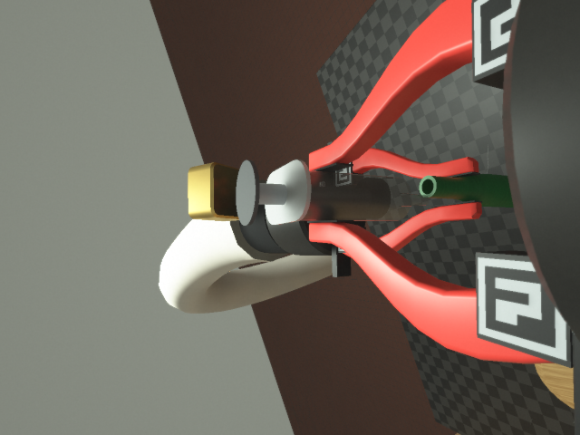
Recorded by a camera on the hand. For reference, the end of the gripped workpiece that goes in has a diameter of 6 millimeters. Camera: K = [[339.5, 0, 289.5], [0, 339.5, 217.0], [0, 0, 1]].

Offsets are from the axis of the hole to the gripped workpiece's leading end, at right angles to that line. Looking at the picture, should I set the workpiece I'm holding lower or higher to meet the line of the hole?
higher

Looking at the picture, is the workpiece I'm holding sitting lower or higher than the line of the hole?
lower

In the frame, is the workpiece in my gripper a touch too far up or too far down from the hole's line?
down
